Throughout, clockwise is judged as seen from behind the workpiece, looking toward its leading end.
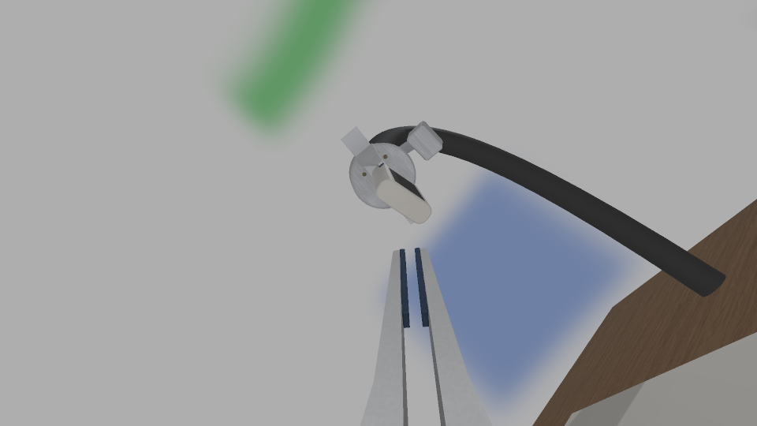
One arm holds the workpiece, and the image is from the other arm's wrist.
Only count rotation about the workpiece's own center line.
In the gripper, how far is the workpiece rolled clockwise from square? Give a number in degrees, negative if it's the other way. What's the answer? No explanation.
16
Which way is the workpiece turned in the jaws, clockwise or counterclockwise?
clockwise
